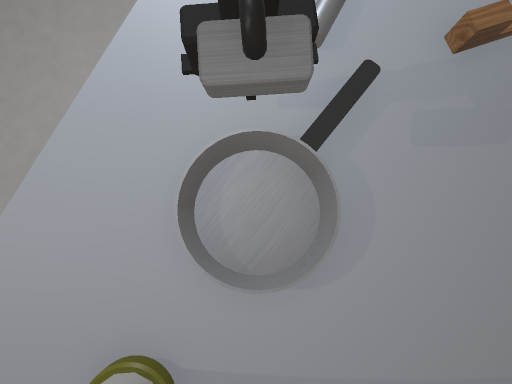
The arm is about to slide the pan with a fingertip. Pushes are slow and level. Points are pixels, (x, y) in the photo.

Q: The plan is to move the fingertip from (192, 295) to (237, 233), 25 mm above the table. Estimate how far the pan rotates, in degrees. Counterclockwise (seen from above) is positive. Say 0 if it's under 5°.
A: 0
